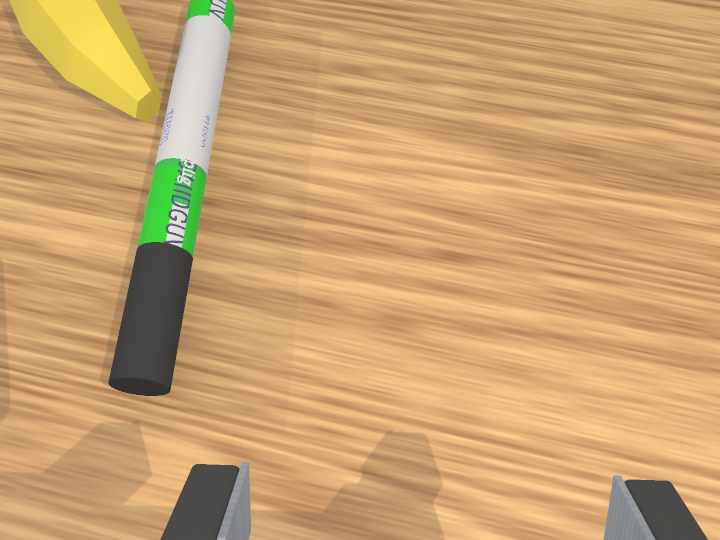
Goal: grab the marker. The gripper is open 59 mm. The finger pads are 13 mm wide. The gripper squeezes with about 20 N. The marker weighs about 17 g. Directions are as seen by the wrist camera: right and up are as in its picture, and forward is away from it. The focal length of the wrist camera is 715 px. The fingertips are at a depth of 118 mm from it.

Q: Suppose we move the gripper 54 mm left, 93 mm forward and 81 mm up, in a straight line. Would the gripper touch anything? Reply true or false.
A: false

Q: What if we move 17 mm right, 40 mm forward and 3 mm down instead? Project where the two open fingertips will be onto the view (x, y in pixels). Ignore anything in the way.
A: (352, 453) and (619, 462)

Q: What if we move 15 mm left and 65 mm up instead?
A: (161, 102) and (517, 111)

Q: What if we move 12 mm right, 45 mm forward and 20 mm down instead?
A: (330, 524) and (590, 533)

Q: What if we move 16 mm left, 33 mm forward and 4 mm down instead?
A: (201, 463) and (479, 473)

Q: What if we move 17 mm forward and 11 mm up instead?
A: (264, 410) and (575, 420)
